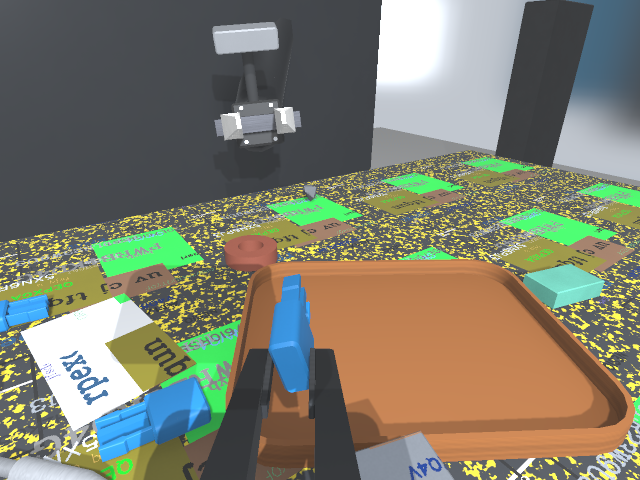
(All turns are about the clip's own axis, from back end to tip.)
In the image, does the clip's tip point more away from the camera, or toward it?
Away
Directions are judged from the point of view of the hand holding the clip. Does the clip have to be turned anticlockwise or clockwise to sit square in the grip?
Clockwise
